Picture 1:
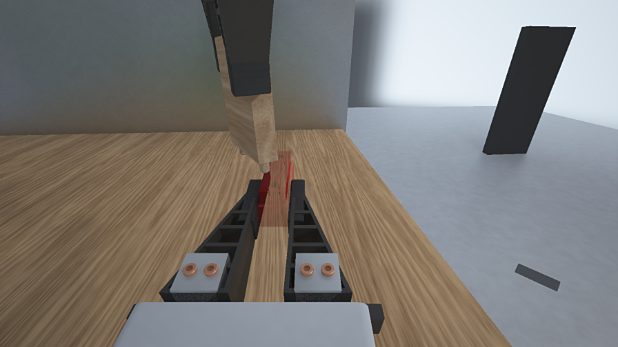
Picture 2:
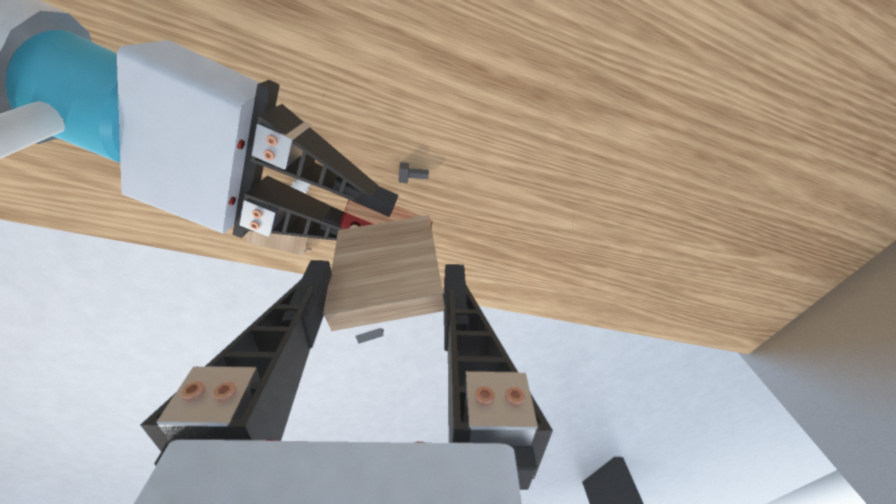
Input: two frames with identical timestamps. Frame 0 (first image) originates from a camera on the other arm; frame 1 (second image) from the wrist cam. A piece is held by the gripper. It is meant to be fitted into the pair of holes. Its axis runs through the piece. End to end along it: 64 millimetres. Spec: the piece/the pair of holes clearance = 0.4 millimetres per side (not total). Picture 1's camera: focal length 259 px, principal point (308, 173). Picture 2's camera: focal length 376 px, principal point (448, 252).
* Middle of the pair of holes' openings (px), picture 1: (276, 168)
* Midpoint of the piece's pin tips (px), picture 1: (253, 161)
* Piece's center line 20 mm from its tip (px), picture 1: (249, 127)
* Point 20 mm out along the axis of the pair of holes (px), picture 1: (274, 137)
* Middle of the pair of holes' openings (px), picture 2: (384, 236)
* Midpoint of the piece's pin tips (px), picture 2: (386, 223)
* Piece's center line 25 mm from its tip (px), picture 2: (386, 251)
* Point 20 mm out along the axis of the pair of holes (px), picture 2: (379, 258)
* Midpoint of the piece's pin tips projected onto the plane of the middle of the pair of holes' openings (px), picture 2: (387, 217)
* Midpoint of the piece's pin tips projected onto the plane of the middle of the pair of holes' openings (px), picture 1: (254, 171)

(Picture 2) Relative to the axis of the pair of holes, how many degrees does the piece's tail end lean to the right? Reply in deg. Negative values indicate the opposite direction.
7

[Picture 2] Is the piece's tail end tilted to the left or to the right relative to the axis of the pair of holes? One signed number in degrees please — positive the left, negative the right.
-7

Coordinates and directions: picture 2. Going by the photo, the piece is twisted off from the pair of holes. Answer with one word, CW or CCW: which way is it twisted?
CCW

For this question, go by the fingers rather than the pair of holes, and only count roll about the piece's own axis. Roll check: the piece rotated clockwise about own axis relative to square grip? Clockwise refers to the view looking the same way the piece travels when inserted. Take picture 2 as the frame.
No

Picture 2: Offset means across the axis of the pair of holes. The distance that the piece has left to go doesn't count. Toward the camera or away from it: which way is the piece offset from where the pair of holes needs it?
Toward

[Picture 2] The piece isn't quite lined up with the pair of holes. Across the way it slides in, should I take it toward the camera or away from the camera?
away
